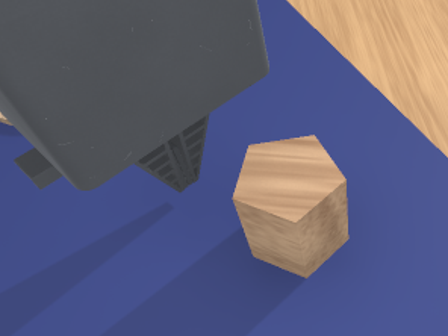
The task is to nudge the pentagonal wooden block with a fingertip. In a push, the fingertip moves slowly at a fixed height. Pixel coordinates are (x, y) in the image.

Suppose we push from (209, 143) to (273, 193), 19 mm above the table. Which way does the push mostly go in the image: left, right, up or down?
right

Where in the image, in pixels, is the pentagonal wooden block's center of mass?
(294, 207)

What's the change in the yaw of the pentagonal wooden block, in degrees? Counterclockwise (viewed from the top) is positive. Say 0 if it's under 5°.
0
